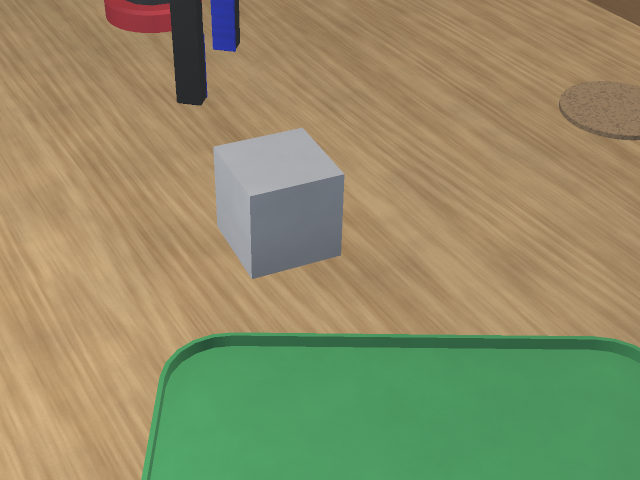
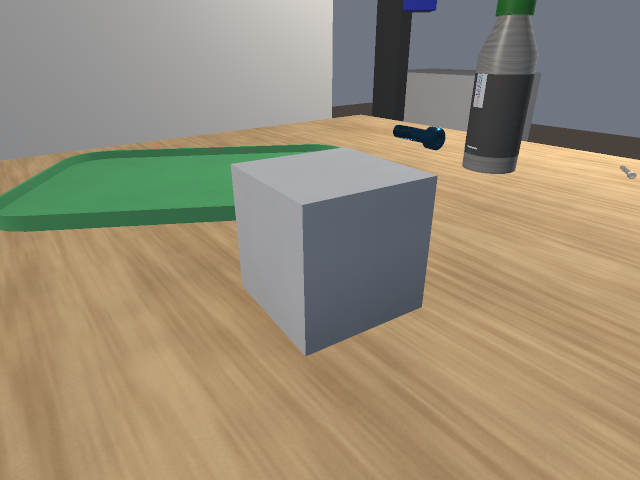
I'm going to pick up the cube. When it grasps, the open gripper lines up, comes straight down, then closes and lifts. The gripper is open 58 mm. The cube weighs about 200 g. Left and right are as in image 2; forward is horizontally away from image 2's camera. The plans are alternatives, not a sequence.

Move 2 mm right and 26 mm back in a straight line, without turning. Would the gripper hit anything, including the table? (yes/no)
no

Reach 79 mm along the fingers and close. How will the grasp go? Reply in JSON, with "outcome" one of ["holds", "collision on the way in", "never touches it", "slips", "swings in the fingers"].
{"outcome": "slips"}

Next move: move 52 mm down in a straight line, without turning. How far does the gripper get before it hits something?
All the way
